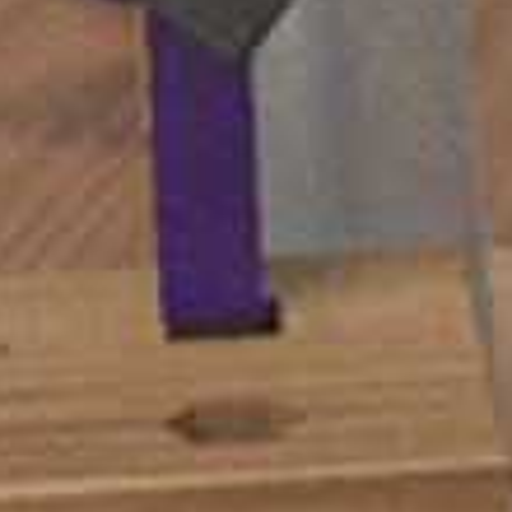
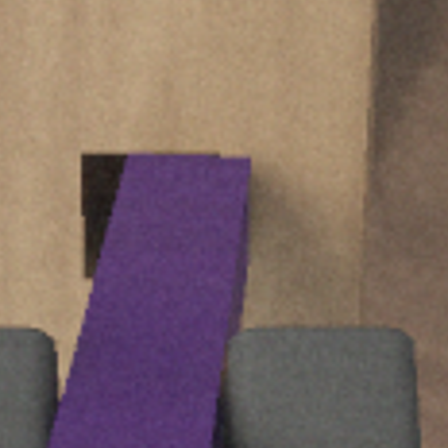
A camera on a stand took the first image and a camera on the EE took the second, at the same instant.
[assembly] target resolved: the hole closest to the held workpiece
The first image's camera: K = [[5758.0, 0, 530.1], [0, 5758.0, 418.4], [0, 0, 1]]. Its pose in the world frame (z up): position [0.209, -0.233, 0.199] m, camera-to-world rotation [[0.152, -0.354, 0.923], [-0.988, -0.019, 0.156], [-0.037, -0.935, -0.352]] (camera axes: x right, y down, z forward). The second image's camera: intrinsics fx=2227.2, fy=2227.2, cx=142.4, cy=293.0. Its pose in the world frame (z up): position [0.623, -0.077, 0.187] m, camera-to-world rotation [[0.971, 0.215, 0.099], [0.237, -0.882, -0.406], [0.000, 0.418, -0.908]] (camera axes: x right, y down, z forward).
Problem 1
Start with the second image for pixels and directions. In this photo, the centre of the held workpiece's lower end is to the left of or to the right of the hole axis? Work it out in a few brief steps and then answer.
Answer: Leading end at (189, 208), hole at (150, 217)
Gap along the axis ≈ 0.5 mm
Pushed straight in, it lands at (189, 205)
Its miss has a component of 39.0 px to the right
Scale that way ≈ 14.3 px/mm
Offset = 39.0 / 14.3 = 2.7 mm
Answer: Right

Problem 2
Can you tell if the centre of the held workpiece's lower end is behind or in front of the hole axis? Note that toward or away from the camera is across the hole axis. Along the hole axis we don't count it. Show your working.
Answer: The second image: leading end at (189, 208), hole at (150, 217)
The first image: leading end at (211, 303), hole at (223, 319)
Let g be the gap along the axis, d the offset away from the second image's camera, and s the offset to the right in the second image
s ≈ 2.7 mm
In the second image it looks -0.6 mm out along the axis: 0.39 g + 0.92 d - 0.02 s = -0.6
In the first image it looks 1.4 mm out along the axis: 0.94 g + 0.02 d + 0.33 s = 1.4
Solving: g = 0.6 mm, d = -0.8 mm
Answer: In front

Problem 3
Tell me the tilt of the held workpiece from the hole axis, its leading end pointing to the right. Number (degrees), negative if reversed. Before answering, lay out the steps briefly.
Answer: Leading end at (189, 208)
30 mm back along its center line: (149, 411)
If it were straight, that would be at (199, 409)
The difference has a component of 49.3 px to the left
At about 17.41 px/mm, that's 49.3 / 17.41 = 2.8 mm
Its back end leans asin(2.8 / 30) = 5° that way, so its leading end points to the right
Answer: 5
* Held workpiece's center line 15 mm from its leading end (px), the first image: (202, 133)
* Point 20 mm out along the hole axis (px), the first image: (209, 83)
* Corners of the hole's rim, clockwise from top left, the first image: (162, 304), (279, 296), (284, 335), (165, 343)
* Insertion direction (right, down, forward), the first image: [0.04, 0.94, 0.35]
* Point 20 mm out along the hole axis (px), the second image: (151, 342)
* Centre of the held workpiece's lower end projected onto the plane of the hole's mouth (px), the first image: (211, 309)

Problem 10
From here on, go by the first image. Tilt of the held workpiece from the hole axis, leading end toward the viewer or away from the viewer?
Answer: Away
